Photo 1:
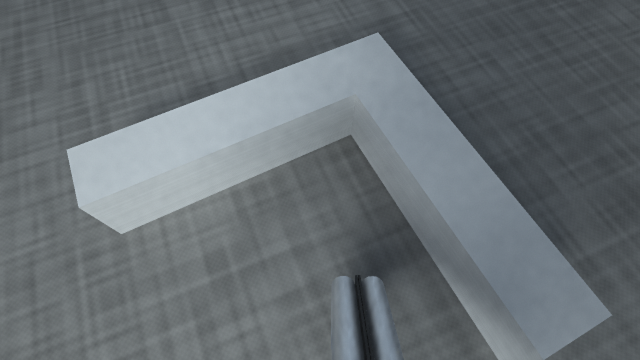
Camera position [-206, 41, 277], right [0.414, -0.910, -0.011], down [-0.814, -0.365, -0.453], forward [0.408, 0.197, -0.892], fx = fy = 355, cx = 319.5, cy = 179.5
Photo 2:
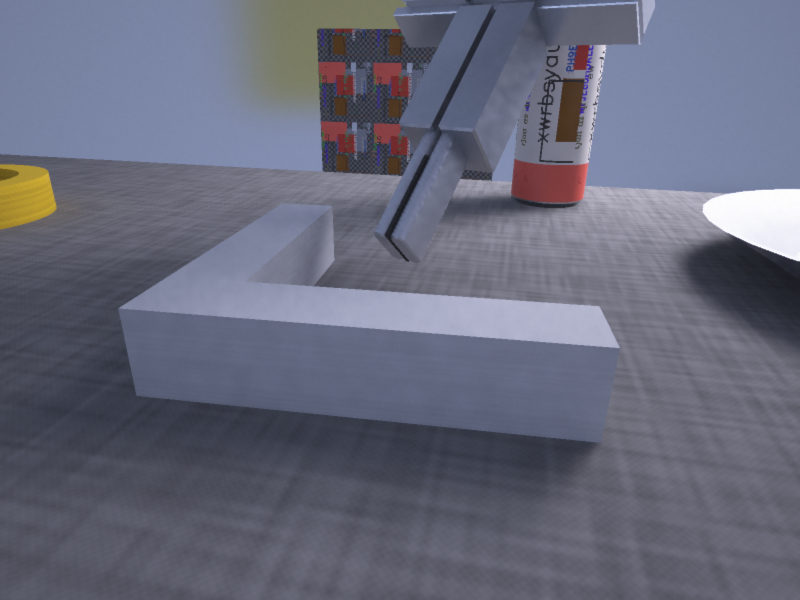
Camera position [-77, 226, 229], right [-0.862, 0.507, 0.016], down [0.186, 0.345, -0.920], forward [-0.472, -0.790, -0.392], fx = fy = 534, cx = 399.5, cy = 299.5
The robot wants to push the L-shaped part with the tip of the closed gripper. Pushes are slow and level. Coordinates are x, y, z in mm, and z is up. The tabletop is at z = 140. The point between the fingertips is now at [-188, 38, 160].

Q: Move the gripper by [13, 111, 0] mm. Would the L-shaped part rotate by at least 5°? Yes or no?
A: Yes

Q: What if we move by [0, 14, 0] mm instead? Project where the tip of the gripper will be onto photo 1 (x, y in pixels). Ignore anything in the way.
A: [317, 287]

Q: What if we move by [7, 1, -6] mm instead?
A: [361, 288]
